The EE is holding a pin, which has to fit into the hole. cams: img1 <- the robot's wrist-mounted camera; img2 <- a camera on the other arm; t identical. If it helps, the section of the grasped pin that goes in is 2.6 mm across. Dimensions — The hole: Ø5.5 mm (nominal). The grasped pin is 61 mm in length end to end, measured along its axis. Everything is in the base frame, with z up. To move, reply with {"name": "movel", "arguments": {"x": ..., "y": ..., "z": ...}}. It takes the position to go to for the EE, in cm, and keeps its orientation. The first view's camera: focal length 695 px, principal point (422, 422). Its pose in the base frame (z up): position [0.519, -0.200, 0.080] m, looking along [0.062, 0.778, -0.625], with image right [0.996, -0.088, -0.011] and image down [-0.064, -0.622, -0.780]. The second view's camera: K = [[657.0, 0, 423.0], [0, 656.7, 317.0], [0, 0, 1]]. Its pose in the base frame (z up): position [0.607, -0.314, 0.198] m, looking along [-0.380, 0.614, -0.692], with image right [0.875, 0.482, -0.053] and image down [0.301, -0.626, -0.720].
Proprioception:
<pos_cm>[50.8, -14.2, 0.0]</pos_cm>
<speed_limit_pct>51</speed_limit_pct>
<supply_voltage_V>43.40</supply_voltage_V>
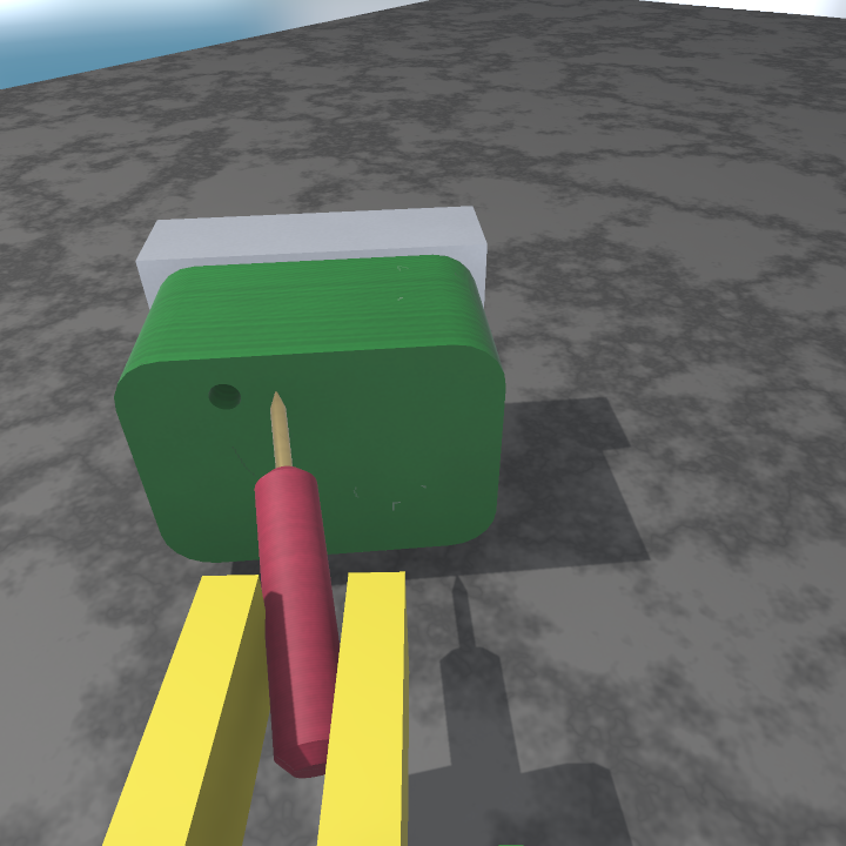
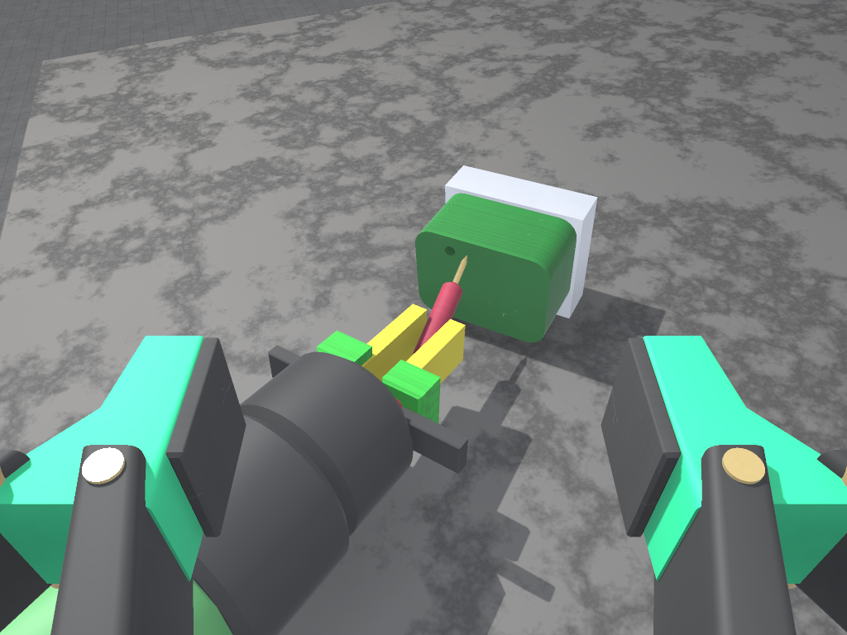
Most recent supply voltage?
43.40 V
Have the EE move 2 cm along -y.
{"name": "movel", "arguments": {"x": 50.8, "y": -16.2, "z": 0.0}}
